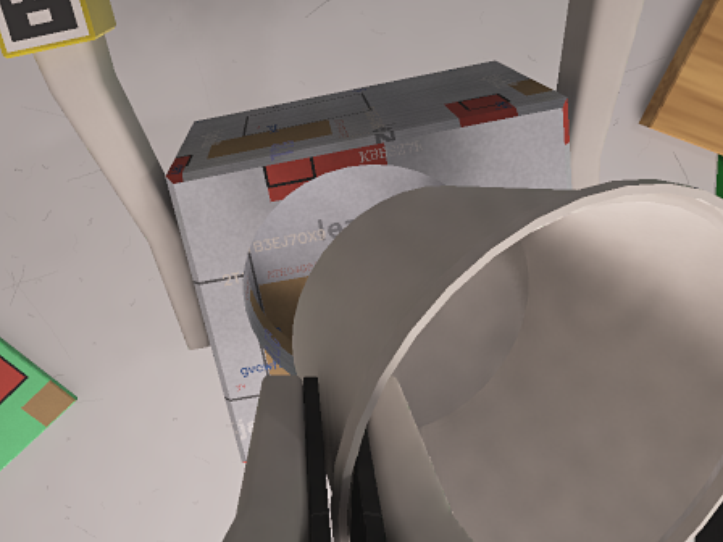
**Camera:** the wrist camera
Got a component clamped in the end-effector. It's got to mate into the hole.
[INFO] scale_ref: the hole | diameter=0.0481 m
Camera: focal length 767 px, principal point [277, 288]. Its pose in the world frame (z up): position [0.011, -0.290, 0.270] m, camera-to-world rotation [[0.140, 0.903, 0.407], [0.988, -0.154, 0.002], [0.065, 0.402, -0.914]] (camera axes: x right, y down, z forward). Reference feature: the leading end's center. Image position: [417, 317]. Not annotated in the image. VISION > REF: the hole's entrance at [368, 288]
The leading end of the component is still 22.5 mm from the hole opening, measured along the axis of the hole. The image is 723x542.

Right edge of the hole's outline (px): [492, 250]
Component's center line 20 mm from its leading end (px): [492, 376]
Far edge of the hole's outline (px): [401, 390]
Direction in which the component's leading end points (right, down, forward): [-0.36, -0.37, 0.85]
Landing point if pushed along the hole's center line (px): [398, 265]
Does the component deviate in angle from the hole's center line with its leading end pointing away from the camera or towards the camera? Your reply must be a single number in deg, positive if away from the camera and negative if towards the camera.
-7
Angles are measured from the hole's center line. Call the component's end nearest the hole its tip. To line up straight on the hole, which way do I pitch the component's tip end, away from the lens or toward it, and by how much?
Away from the lens, 7°
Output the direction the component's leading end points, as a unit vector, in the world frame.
[-0.04, -0.30, -0.95]
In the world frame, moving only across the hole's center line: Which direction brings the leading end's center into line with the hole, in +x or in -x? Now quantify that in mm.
3.9 mm +x
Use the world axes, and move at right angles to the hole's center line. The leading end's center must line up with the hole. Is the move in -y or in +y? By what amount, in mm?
5.9 mm -y
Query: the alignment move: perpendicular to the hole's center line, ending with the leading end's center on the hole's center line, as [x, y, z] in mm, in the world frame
[3.9, -5.9, -0.4]
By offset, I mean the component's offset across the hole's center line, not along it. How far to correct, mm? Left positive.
6.5 mm
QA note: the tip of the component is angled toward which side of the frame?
Left
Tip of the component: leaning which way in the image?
Left
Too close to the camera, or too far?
Too close.
